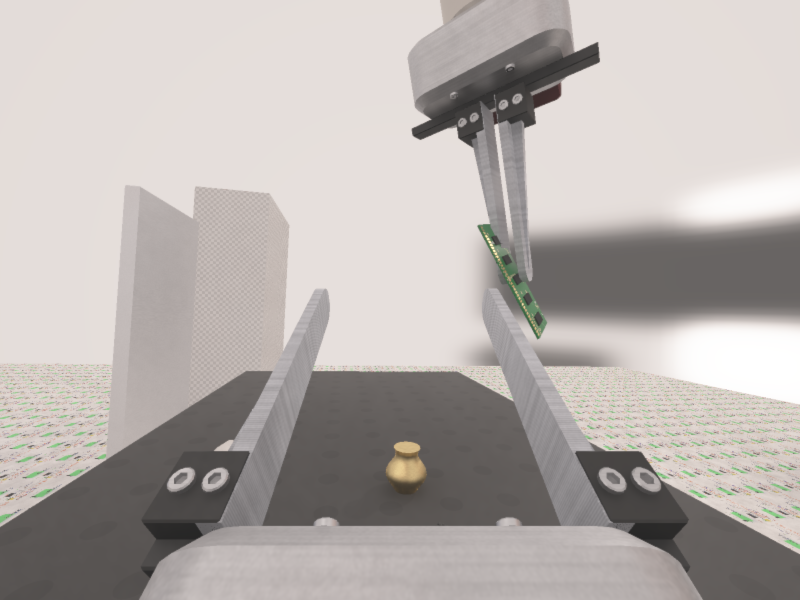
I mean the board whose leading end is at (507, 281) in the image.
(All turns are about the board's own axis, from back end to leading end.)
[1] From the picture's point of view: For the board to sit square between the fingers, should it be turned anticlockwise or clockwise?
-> Clockwise
